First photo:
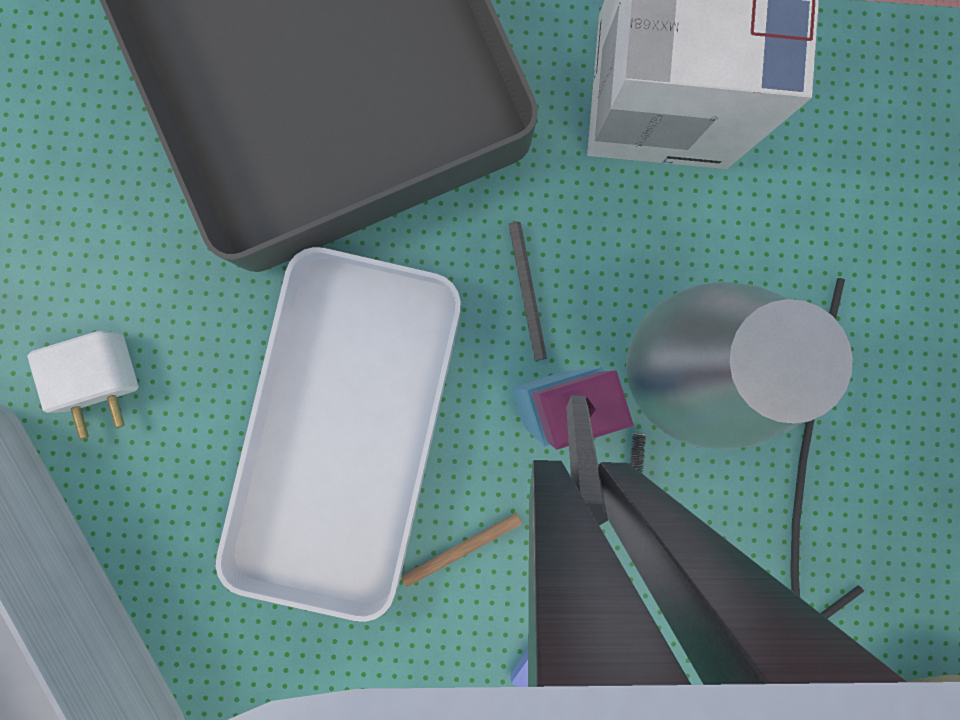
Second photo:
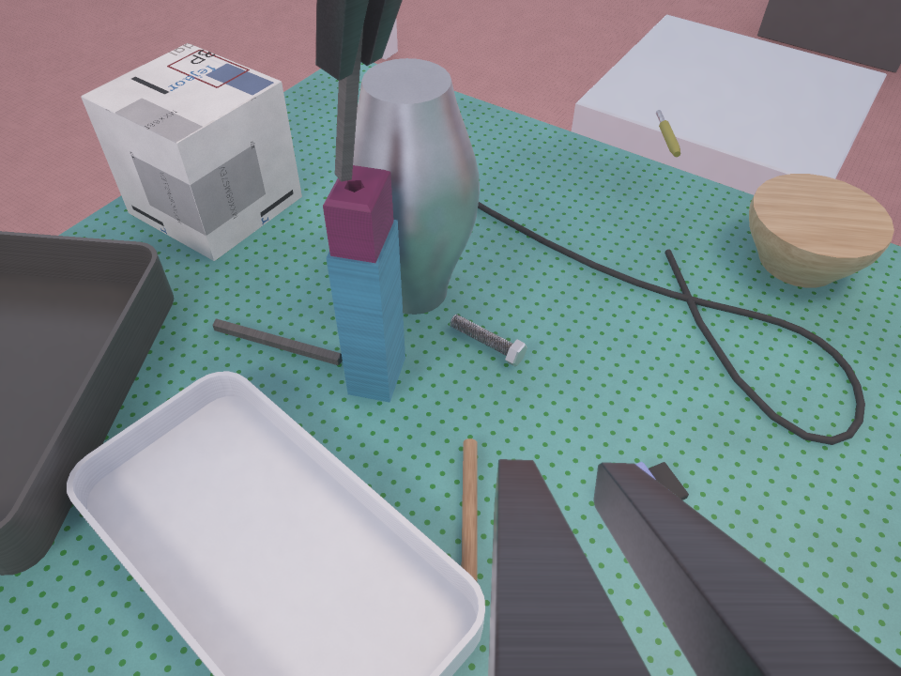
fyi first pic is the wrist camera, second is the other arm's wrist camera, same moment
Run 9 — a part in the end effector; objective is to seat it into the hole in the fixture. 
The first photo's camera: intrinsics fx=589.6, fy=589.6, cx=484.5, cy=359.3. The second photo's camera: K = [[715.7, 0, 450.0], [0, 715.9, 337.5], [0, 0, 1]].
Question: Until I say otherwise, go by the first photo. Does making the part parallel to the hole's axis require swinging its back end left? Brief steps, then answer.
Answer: Tip at (577, 404)
50 mm back along its center line: (585, 465)
If it were straight, that would be at (614, 412)
The difference has a component of 27.6 px left
At about 4.16 px/mm, that's 27.6 / 4.16 = 6.6 mm
Its back end leans asin(6.6 / 50) = 8° that way, so its tip points right
=> No
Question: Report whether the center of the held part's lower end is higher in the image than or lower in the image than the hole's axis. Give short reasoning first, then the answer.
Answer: Tip at (577, 404), hole at (583, 409)
Gap along the axis ≈ 6.0 mm
Pushed straight in, it lands at (574, 403)
Its miss has a component of 6.1 px up in the image
Scale that way ≈ 3.01 px/mm
Offset = 6.1 / 3.01 = 2.0 mm
=> Higher
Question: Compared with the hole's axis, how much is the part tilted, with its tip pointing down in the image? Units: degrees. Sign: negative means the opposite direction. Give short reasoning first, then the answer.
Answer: Tip at (577, 404)
50 mm back along its center line: (585, 465)
If it were straight, that would be at (614, 412)
The difference has a component of 54.3 px down in the image
At about 4.19 px/mm, that's 54.3 / 4.19 = 13.0 mm
Its back end leans asin(13.0 / 50) = 15° that way, so its tip points up in the image
=> -15
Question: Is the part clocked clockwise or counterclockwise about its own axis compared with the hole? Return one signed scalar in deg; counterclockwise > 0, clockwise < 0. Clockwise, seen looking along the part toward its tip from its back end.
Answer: -19
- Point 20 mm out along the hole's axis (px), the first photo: (595, 412)
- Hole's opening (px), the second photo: (354, 185)
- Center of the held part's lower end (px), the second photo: (344, 175)
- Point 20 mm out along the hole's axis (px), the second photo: (349, 141)
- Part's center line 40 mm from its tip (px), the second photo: (348, 98)
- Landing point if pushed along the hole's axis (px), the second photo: (345, 188)
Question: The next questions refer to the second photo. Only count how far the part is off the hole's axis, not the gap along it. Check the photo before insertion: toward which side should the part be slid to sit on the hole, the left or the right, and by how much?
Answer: The right, 3.5 mm
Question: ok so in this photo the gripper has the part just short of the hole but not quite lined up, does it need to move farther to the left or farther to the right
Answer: farther to the right
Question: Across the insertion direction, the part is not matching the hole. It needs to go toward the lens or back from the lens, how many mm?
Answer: Back from the lens, 1.1 mm.
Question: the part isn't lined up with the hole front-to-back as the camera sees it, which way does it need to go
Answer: back, away from the camera
